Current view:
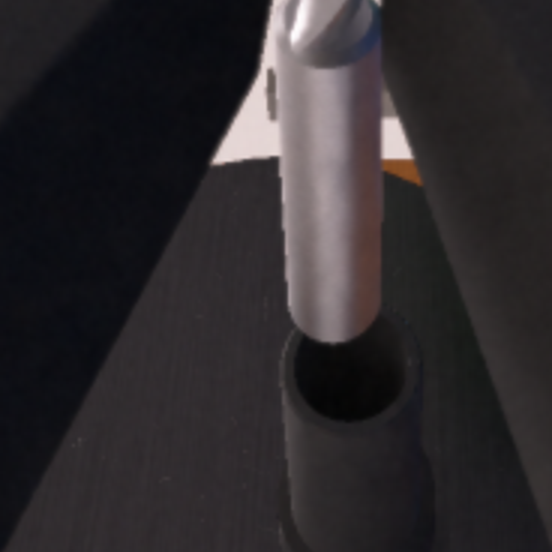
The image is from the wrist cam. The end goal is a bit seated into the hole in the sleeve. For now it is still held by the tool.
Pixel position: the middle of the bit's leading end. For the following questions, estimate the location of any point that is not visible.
(335, 301)
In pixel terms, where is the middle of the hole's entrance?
(351, 363)
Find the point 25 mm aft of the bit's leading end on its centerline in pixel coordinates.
(332, 187)
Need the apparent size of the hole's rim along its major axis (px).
117 px
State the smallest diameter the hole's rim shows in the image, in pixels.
111 px
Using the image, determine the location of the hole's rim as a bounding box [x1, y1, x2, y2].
[293, 308, 408, 422]
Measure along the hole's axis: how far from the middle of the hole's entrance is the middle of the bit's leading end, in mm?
9.6 mm
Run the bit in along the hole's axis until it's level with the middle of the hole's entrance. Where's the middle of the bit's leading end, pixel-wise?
(337, 344)
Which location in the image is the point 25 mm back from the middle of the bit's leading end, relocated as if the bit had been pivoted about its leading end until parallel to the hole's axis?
(329, 177)
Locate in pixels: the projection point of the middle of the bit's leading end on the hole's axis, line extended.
(349, 319)
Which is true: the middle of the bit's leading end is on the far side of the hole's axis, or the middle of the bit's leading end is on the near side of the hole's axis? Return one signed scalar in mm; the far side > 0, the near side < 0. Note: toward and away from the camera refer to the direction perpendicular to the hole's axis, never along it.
2.7
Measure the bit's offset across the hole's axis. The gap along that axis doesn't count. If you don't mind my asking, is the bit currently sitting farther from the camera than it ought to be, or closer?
farther
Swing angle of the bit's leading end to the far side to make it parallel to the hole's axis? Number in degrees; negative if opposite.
-3.0
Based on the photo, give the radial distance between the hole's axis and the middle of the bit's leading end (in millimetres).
3.3 mm
